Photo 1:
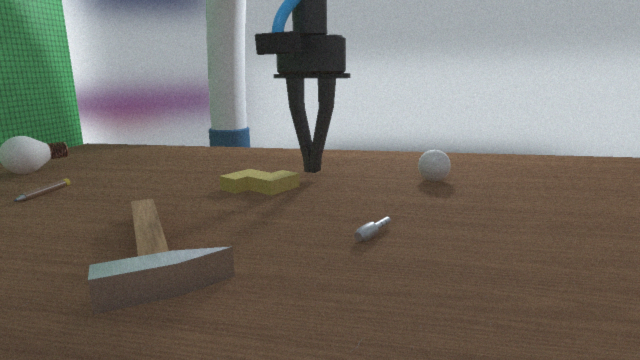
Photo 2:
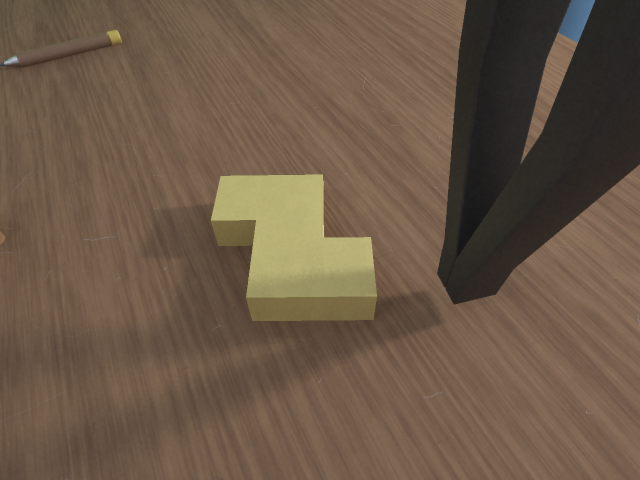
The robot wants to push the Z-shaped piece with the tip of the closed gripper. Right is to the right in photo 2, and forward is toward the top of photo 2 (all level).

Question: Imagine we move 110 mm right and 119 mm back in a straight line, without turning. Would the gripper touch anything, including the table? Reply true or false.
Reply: true
